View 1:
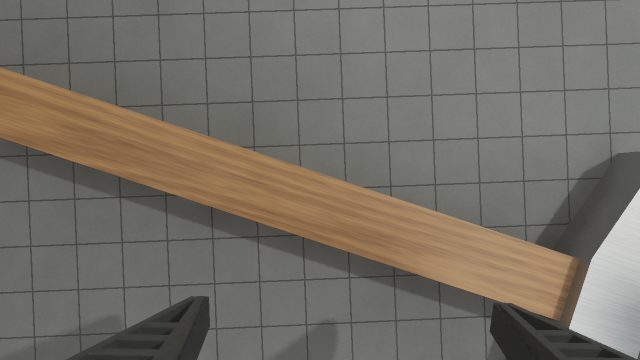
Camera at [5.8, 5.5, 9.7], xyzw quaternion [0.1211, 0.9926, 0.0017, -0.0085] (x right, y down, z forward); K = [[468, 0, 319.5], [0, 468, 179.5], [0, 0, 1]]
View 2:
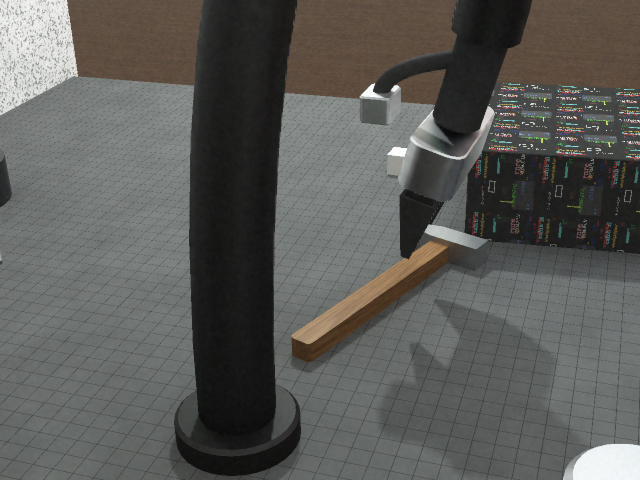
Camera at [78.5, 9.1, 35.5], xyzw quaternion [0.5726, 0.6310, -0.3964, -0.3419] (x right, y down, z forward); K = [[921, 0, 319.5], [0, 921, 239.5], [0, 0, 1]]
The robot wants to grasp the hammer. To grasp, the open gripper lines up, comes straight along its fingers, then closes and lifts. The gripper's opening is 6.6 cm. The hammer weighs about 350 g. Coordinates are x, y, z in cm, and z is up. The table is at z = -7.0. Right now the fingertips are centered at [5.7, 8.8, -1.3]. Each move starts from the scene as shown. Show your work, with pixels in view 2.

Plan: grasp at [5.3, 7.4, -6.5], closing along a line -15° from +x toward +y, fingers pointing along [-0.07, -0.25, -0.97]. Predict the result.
Open fingertips: [389, 305] and [411, 271]
Their height above the table: 0.5 cm
Way in: a finger hits the hammer at [418, 260].
Answer: A finger hits the hammer on the way in.

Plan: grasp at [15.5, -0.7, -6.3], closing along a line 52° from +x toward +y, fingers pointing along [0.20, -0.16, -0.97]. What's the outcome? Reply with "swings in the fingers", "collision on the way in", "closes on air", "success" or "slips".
Open fingertips: [270, 329] and [326, 359]
Their height above the table: 0.7 cm
Way in: clear.
The fingers overlap it by 1.2 cm from their tips.
Width at the pads: 2.1 cm
Once gripped, the pads press on it head-on.
Weight: about 350 g
Center of mass: [439, 251]
That's more twist than the pads can resist.
Answer: swings in the fingers
